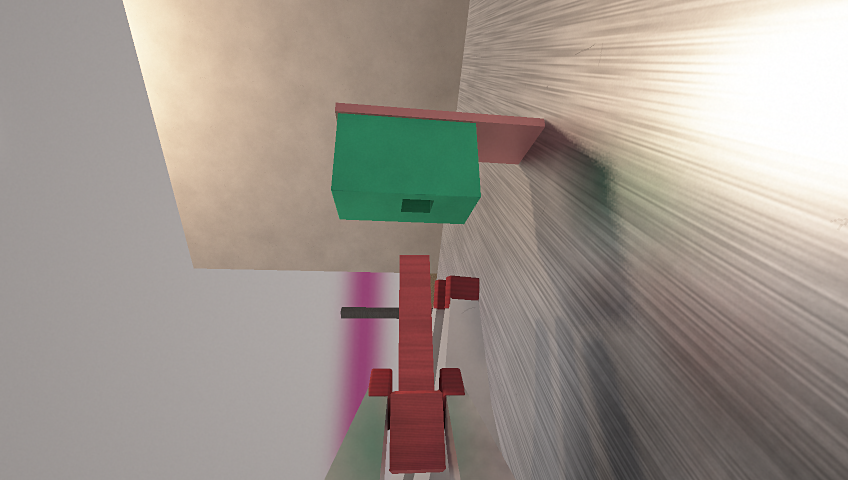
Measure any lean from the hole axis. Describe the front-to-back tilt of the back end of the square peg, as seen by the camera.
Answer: Leaning toward the camera
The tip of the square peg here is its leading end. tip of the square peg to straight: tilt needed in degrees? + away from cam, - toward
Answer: -9°
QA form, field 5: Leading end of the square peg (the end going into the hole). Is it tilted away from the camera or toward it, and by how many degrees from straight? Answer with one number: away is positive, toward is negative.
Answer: 9°
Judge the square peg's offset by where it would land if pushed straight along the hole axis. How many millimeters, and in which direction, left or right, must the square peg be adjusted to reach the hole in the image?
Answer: 1.3 mm, right
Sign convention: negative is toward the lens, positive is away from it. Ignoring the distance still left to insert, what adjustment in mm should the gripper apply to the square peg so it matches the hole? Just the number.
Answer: 3.6
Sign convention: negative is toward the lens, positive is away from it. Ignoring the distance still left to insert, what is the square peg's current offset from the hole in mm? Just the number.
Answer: -3.6
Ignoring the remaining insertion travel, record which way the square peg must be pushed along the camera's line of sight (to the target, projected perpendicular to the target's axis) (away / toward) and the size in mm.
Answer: Away, 3.6 mm
